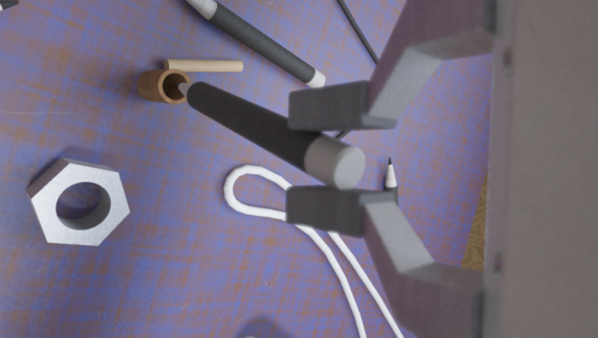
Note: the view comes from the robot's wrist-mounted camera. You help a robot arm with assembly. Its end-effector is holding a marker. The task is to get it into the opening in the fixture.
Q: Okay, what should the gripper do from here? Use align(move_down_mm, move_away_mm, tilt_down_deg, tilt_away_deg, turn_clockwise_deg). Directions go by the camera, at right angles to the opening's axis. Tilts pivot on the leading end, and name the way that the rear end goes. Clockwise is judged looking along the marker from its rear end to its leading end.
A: align(1.2, 1.8, -10, 3, 0)
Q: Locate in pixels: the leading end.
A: x=177, y=84
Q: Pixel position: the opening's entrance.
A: x=175, y=86
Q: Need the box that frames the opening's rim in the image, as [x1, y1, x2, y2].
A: [162, 72, 188, 100]
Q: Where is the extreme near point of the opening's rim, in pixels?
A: x=162, y=86
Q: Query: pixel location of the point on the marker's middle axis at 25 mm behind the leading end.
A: x=197, y=94
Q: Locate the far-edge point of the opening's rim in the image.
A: x=188, y=87
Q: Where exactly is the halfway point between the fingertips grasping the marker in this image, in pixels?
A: x=305, y=157
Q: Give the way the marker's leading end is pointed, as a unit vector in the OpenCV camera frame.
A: [-0.59, -0.34, 0.73]
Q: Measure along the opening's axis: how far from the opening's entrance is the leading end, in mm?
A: 6.2 mm
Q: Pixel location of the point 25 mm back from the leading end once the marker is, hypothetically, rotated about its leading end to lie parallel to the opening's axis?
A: x=200, y=84
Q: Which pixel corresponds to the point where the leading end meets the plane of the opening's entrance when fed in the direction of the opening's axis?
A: x=172, y=84
